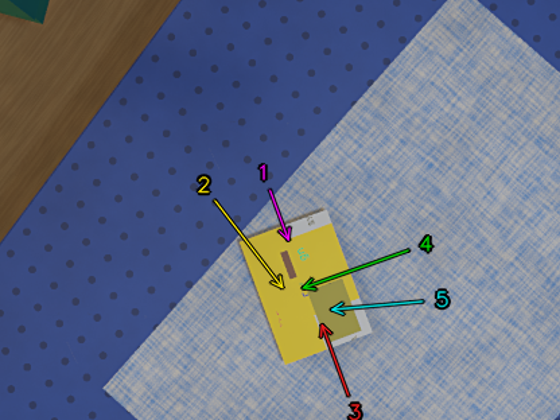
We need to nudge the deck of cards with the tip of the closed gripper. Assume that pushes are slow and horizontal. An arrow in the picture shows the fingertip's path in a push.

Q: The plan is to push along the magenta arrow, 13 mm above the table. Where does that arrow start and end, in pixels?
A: From [269, 190] to [288, 239]

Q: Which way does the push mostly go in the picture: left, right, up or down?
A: down

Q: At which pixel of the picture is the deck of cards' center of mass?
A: [306, 286]

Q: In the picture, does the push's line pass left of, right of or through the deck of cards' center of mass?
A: Through it

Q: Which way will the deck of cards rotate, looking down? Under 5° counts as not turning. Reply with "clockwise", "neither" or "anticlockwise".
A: neither
